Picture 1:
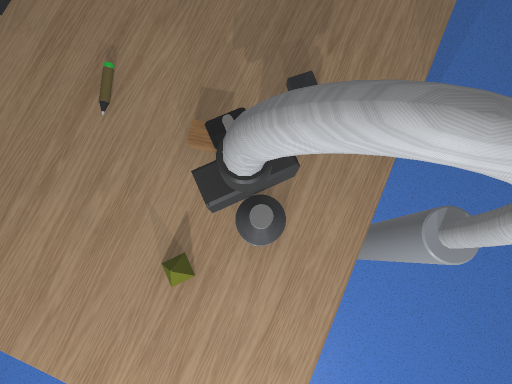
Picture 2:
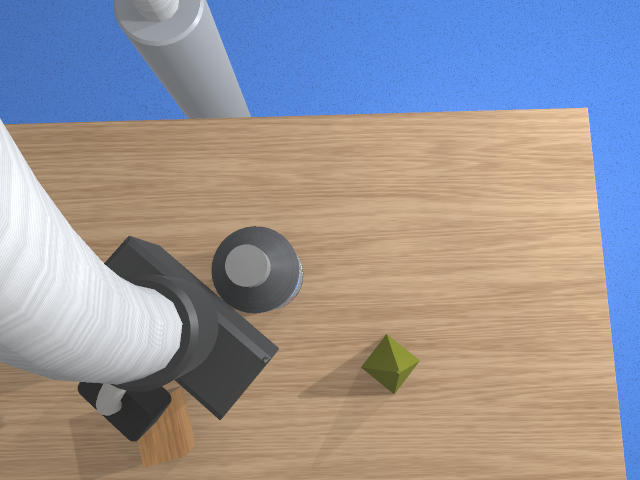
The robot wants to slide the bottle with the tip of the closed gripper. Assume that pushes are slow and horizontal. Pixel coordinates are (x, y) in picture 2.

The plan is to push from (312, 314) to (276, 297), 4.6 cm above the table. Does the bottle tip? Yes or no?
No
